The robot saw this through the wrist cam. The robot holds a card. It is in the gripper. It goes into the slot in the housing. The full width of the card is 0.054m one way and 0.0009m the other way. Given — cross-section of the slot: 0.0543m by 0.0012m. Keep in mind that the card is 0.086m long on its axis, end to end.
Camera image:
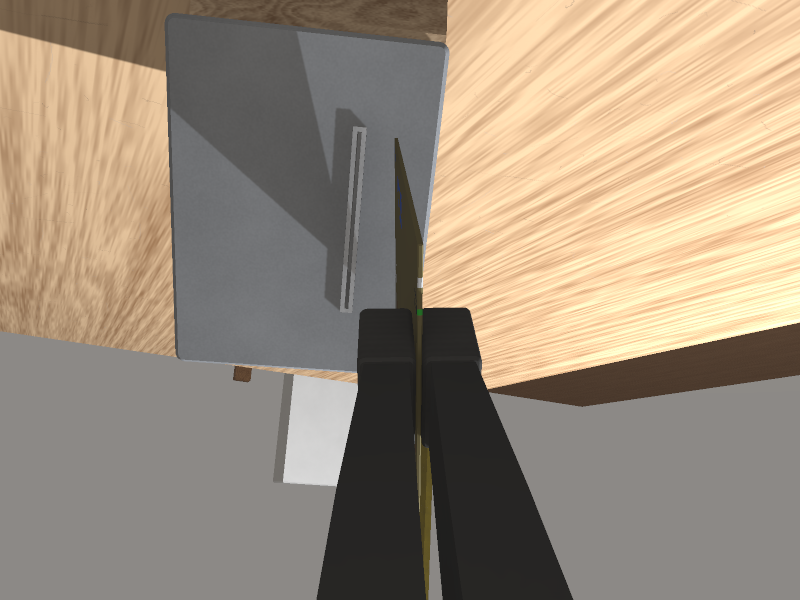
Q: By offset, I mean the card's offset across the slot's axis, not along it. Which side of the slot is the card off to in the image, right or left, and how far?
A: Right, 13.0 mm
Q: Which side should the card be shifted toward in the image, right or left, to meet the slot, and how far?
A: Left, 13.0 mm
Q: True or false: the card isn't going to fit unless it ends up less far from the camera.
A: True
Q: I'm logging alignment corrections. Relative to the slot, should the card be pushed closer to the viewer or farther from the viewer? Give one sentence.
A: It should be pushed closer to the viewer.
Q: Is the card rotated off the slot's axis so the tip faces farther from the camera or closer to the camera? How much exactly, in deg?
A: closer, 3°
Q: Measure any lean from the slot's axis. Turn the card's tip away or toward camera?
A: away
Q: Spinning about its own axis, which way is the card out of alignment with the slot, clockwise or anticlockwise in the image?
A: It's out anticlockwise.
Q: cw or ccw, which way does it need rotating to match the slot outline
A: cw
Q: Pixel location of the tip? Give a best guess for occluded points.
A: (396,231)
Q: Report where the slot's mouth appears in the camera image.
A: (352,224)
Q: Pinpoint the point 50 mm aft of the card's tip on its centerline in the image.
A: (406,303)
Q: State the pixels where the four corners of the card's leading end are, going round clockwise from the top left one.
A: (394,143), (397,143), (398,309), (395,309)
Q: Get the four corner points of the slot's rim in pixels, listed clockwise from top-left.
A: (357,135), (361,135), (348,305), (344,305)
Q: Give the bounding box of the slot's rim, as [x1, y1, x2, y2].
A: [344, 135, 361, 305]
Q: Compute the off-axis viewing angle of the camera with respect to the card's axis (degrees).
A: 19°
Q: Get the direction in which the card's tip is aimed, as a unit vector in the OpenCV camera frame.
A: [-0.05, -0.42, 0.91]
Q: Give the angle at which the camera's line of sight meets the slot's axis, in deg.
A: 15°
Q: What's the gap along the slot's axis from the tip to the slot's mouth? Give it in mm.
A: 3.5 mm
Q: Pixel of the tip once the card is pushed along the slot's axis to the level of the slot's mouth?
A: (396,227)
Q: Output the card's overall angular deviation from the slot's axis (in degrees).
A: 3°
